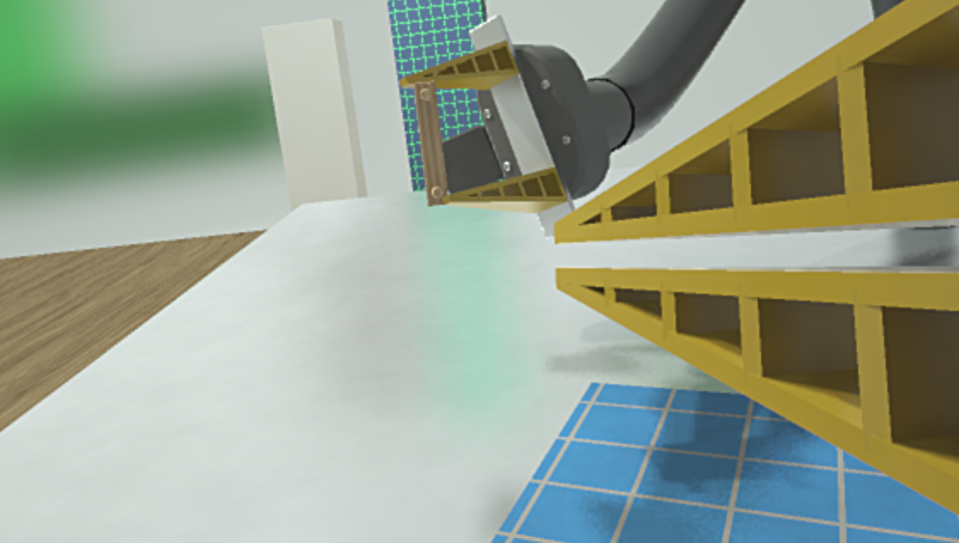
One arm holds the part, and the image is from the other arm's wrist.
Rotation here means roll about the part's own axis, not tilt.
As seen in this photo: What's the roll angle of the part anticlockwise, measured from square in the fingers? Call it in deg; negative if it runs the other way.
-13

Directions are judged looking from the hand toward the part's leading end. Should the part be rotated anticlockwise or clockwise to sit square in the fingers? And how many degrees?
13° clockwise

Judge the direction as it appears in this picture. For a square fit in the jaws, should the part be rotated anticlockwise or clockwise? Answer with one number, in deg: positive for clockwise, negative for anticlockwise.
-13
